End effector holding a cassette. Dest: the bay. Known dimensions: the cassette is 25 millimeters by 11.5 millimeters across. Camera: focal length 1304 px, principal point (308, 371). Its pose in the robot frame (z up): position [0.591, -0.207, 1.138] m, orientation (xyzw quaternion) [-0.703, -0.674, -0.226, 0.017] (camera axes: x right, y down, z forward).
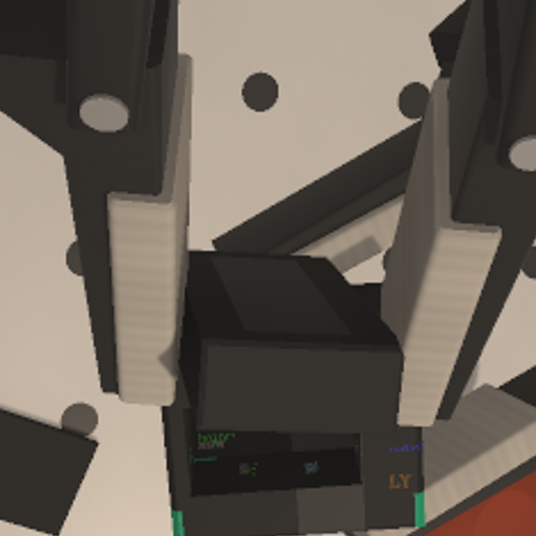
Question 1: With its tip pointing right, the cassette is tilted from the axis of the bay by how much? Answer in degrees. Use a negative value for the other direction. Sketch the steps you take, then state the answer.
Tip at (246, 286)
50 mm back along its center line: (296, 378)
If it were straight, that would be at (249, 383)
The difference has a component of 47.0 px right
At about 8.04 px/mm, that's 47.0 / 8.04 = 5.8 mm
Its back end leans asin(5.8 / 50) = 7° that way, so its tip points left
Answer: -7
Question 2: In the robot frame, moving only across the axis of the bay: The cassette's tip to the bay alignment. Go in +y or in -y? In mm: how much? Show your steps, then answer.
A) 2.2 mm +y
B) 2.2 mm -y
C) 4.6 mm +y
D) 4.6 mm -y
Move right ≈ 2.9 mm, along [-0.06, 0.96, 0.29]
Move away from the camera ≈ 29.5 mm, along [1.00, 0.06, 0.01]
y: 2.9 × 0.96 + 29.5 × 0.06 = 4.6 mm
Answer: C
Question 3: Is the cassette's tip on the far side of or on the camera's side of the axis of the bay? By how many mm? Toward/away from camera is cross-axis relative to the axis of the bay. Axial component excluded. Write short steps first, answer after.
Tip at (246, 286), bay at (273, 446)
Gap along the axis ≈ 4.5 mm
Pushed straight in, it lands at (246, 280)
Its miss has a component of 167.9 px towards the camera
Scale that way ≈ 5.7 px/mm
Offset = 167.9 / 5.7 = 29.5 mm
Answer: 29.5 mm to the camera's side
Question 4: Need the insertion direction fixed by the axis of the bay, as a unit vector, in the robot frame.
[-0.01, 0.29, -0.96]
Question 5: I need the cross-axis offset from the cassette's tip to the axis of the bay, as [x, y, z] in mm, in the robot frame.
[29.3, 4.5, 1.1]
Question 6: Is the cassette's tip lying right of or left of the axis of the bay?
Left
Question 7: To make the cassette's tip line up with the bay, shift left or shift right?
Right
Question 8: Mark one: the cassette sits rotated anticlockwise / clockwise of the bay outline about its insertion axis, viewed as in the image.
clockwise
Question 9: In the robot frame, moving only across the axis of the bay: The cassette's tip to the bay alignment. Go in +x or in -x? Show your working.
Move right ≈ 2.9 mm, along [-0.06, 0.96, 0.29]
Move away from the camera ≈ 29.5 mm, along [1.00, 0.06, 0.01]
x: 2.9 × -0.06 + 29.5 × 1.0 = 29.3 mm
Answer: +x
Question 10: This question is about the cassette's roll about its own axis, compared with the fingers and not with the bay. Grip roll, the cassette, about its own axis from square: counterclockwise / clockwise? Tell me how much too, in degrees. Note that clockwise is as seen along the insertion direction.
0 degrees
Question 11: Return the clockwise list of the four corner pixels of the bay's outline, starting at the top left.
(182, 408), (358, 396), (362, 484), (190, 496)
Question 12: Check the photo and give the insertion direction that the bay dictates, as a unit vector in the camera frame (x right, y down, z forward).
[-0.05, -0.30, 0.95]
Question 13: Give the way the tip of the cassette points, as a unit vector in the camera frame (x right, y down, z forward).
[-0.17, -0.29, 0.94]
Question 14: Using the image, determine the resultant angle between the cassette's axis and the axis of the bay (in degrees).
7
